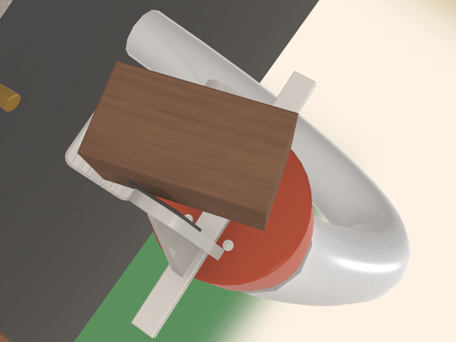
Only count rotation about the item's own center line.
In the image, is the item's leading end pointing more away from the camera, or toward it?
toward
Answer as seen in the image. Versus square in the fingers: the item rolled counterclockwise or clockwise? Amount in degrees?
counterclockwise, 14.5°
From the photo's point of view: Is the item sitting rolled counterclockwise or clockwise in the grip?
counterclockwise
